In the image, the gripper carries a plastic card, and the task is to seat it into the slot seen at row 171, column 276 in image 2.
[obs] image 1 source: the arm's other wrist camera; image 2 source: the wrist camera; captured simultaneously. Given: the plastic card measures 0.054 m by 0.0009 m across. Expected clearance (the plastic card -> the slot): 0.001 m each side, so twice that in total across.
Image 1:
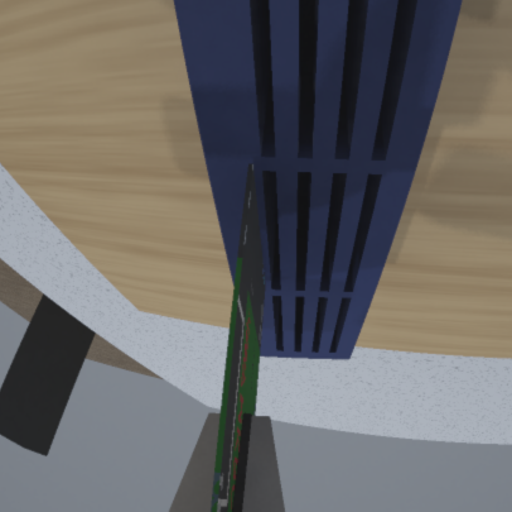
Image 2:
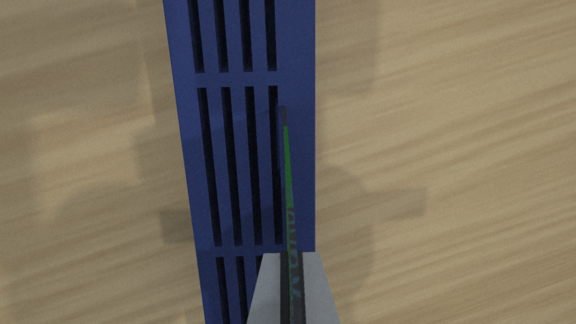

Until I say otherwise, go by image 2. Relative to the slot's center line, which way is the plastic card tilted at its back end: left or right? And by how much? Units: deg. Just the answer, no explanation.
0.0°
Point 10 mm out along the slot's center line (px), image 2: (276, 184)
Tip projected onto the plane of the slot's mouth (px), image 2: (286, 184)
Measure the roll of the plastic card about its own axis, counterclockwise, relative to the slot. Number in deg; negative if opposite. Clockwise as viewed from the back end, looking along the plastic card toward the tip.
0.0
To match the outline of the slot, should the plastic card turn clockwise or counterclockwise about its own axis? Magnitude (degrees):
0.0°
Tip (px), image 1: (258, 235)
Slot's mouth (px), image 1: (273, 242)
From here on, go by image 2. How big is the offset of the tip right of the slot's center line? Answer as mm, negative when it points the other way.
3.3
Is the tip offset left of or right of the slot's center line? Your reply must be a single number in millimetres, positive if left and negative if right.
-3.3
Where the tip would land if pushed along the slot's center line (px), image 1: (259, 231)
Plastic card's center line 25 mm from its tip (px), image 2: (288, 226)
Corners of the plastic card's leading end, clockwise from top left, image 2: (282, 109), (285, 109), (289, 252), (287, 252)
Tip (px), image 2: (286, 186)
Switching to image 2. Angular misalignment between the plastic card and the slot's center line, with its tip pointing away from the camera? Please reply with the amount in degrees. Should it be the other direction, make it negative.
0.0
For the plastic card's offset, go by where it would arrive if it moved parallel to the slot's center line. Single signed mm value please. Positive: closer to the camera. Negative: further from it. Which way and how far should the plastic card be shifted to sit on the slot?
4.8
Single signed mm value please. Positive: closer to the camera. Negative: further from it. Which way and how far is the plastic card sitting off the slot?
-4.8
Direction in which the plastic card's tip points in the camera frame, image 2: [-0.03, -0.38, 0.92]
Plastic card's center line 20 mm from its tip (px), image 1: (251, 314)
